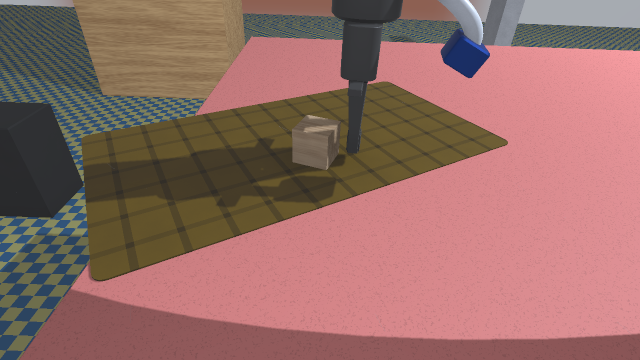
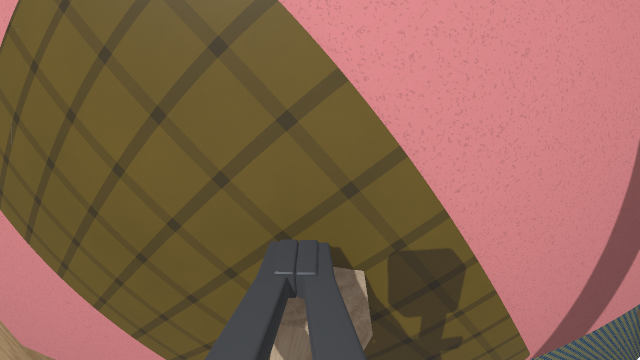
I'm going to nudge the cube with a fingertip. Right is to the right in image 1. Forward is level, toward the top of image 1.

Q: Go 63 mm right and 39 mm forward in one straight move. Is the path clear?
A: Yes.
